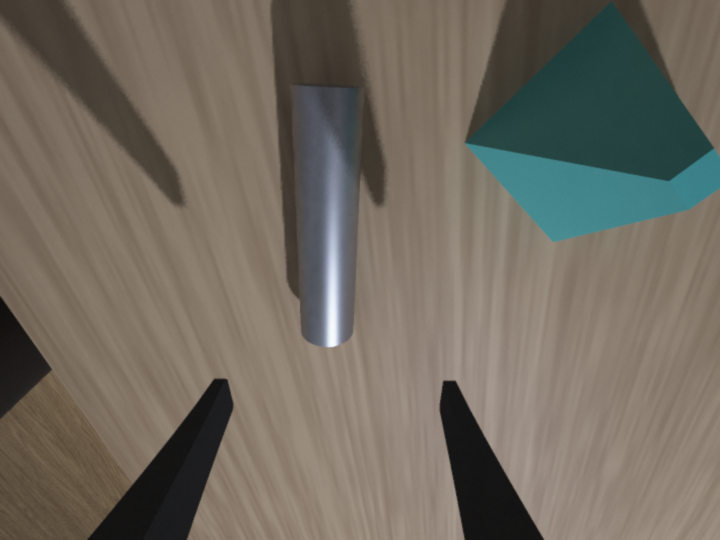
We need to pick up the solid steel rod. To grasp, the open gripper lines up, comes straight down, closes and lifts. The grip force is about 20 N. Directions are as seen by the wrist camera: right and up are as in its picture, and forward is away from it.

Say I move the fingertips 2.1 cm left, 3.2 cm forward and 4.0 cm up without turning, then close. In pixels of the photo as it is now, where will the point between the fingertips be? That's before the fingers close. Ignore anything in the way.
(291, 274)

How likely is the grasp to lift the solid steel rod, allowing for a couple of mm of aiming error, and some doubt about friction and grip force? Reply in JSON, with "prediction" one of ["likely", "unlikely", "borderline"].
{"prediction": "likely"}

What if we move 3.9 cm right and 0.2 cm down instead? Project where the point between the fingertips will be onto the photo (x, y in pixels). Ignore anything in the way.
(450, 399)

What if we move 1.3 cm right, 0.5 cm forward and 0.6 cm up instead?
(373, 370)

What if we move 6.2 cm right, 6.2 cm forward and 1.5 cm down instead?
(464, 381)

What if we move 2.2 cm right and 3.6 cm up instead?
(398, 287)
